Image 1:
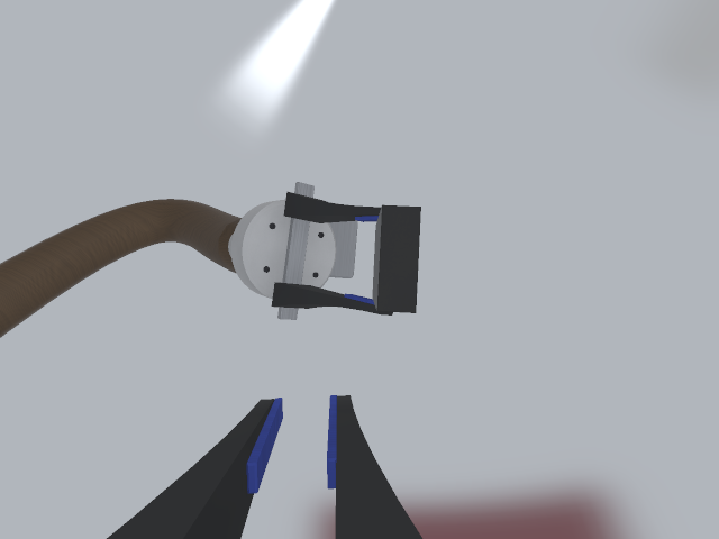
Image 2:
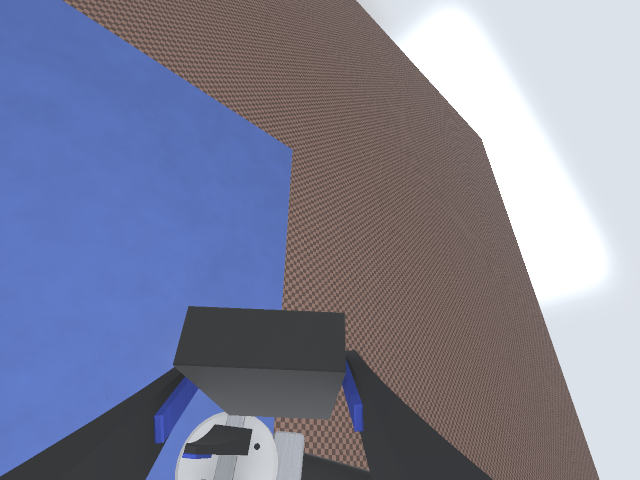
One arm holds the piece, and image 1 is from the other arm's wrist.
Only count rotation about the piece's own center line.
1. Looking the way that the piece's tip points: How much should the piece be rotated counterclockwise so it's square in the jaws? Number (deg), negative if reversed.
5
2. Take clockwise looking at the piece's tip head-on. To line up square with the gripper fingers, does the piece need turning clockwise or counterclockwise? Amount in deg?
clockwise, 5°
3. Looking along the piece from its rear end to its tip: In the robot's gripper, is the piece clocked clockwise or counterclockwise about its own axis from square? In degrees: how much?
clockwise, 5°
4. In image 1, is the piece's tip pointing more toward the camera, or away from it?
toward
